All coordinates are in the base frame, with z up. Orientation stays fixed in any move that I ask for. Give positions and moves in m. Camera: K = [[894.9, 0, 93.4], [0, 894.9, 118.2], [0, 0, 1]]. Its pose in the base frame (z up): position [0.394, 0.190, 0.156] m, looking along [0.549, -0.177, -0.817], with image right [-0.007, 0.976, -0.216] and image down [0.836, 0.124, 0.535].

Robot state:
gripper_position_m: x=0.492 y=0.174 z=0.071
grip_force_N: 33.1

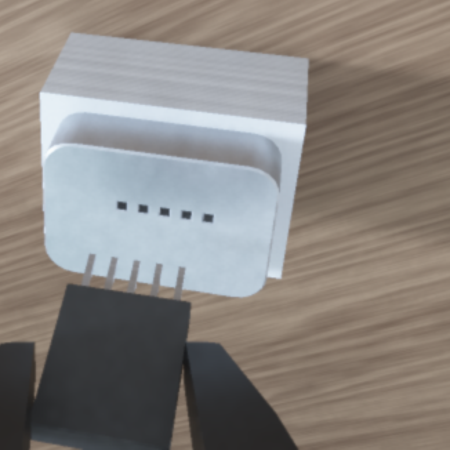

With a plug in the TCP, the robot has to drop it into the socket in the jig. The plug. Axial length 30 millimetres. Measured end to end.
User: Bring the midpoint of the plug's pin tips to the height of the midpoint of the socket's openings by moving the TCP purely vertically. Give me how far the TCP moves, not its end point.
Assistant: x=0.000 y=0.000 z=-0.009
